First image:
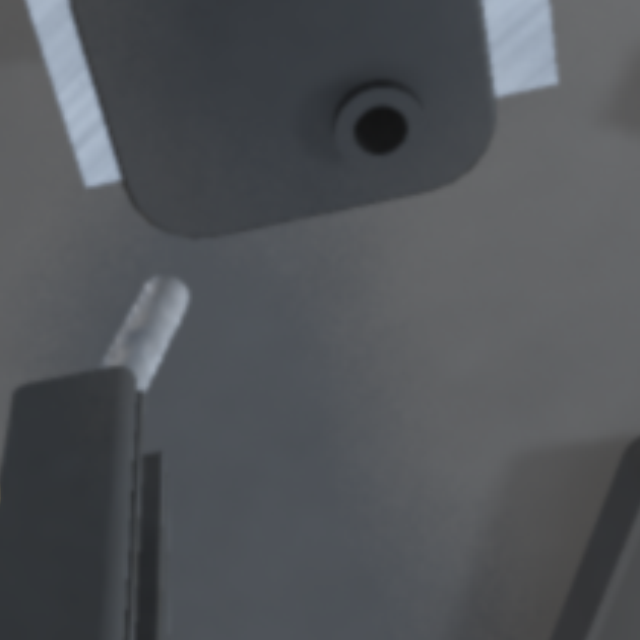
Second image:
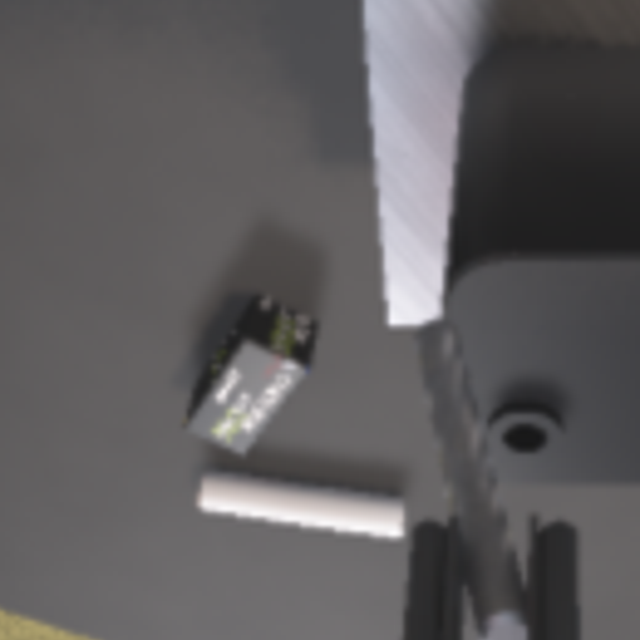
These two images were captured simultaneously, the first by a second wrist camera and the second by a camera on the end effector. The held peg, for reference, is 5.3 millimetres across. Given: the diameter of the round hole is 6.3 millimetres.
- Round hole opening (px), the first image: (380, 130)
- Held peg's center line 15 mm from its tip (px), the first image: (139, 347)
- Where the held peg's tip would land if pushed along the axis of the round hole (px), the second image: (440, 287)
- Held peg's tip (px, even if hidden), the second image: (435, 333)
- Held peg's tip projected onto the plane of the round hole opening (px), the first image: (167, 257)
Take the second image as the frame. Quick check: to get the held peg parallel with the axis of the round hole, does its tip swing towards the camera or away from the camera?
Towards
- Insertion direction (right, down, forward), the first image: [0.01, -0.60, 0.80]
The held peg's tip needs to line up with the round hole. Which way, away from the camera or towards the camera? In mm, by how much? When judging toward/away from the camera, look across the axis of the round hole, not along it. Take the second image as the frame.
Away, 27.2 mm
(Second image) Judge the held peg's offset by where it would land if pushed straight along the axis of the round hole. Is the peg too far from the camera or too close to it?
Too close to the camera, by 27.2 mm.
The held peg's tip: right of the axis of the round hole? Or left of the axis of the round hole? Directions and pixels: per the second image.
Left
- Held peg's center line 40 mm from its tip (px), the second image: (490, 564)
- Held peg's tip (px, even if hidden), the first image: (166, 293)
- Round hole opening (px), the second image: (525, 438)
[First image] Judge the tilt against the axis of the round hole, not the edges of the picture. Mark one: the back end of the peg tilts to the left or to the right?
left
